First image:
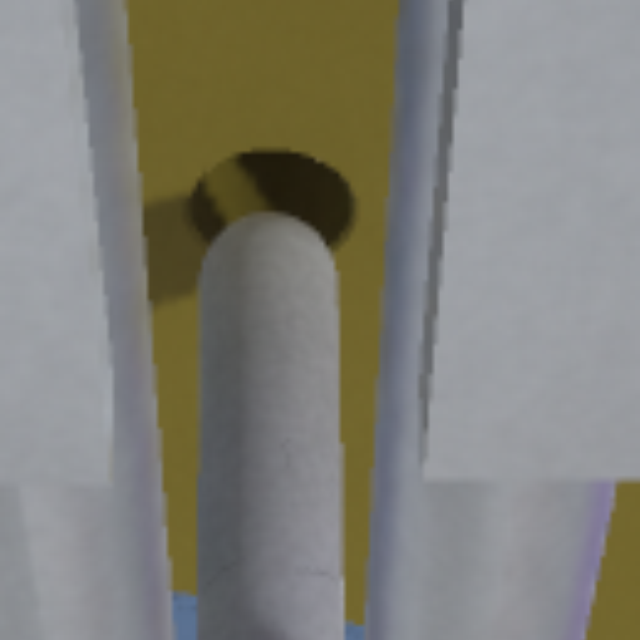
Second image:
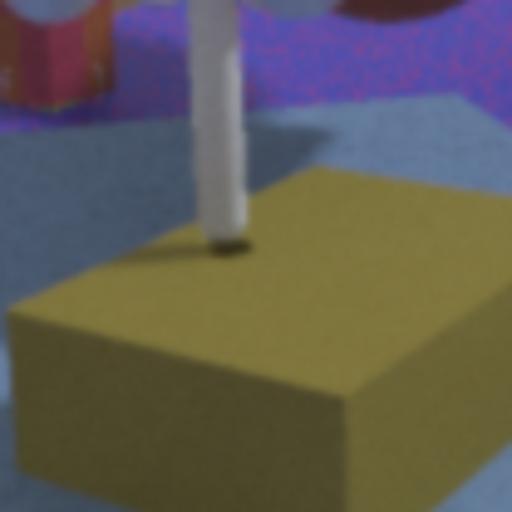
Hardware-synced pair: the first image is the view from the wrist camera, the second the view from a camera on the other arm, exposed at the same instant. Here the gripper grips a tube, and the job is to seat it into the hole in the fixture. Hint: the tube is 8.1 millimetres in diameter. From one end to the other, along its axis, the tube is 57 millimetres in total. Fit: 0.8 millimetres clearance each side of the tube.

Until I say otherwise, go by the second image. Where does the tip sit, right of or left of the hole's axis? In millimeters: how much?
0.2 mm left

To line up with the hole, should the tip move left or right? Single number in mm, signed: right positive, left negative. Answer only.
0.2

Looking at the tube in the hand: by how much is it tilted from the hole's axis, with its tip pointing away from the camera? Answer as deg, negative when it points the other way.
0
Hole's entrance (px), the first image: [270, 212]
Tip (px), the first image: [268, 231]
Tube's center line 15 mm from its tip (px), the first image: [269, 443]
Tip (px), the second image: [222, 240]
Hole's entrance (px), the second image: [224, 247]
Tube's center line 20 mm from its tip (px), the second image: [217, 126]
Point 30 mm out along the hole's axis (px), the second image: [217, 76]
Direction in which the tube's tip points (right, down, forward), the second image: [0.05, 0.97, 0.23]
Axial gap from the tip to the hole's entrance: 1.3 mm
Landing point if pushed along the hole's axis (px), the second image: [223, 247]
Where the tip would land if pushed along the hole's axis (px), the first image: [268, 213]
